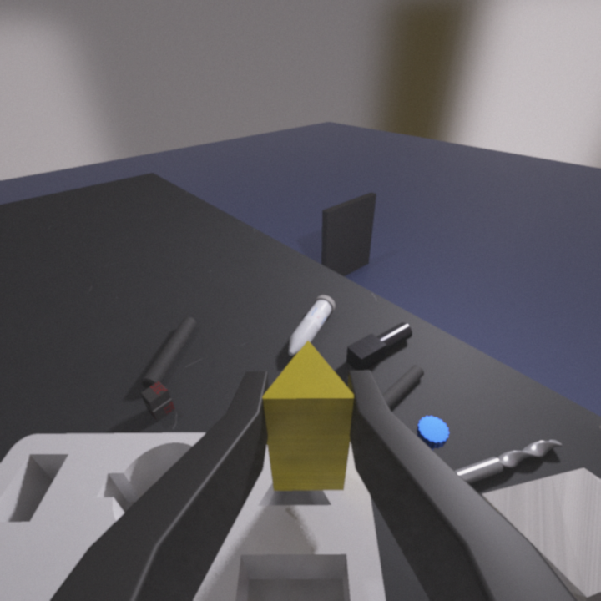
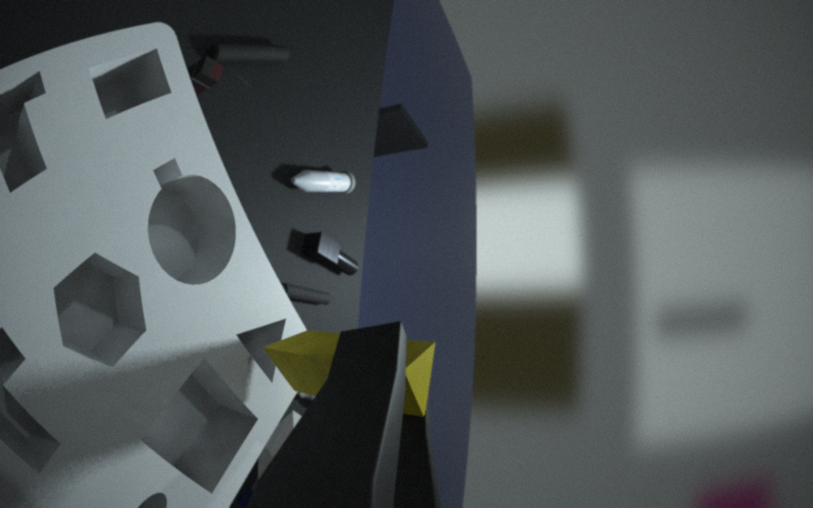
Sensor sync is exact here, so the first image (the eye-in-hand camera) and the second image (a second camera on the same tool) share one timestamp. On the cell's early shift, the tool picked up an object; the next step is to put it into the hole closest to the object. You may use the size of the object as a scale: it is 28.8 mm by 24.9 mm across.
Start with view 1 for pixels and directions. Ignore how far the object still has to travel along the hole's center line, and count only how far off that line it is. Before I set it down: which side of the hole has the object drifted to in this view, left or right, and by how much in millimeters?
Right, 6 millimeters
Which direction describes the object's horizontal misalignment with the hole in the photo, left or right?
Right
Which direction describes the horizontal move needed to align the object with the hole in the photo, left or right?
Left
